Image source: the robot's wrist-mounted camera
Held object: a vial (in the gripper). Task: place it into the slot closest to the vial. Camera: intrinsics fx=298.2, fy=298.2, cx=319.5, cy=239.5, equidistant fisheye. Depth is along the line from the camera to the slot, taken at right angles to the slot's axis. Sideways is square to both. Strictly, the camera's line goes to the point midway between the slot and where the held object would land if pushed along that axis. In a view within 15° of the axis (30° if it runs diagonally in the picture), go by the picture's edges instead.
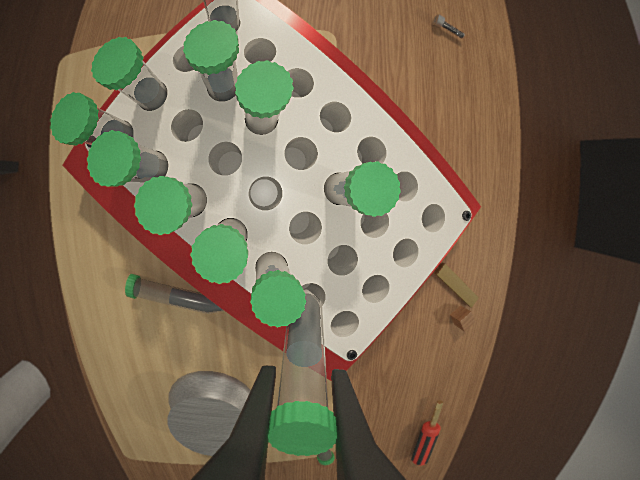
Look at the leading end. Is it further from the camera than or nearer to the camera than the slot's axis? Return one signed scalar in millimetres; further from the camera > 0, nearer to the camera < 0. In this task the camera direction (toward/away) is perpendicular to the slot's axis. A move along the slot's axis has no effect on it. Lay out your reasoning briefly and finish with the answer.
Leading end at [306, 292], slot at [310, 298]
Gap along the axis ≈ 3.8 mm
Pushed straight in, it lands at [305, 290]
Its miss has a component of 8.9 px nearer to the camera
Scale that way ≈ 1.63 px/mm
Offset = 8.9 / 1.63 = 5.5 mm
So: -5.5
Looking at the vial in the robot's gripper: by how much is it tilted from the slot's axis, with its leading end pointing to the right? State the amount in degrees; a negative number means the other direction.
14
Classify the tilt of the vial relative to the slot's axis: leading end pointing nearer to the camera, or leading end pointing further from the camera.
nearer
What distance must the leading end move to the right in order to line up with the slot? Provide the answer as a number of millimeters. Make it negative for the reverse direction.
0.8
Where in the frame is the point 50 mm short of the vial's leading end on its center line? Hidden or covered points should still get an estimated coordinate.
[304, 352]
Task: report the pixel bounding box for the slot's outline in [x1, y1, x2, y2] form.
[294, 283, 325, 312]
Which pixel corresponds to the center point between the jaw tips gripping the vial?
[303, 372]
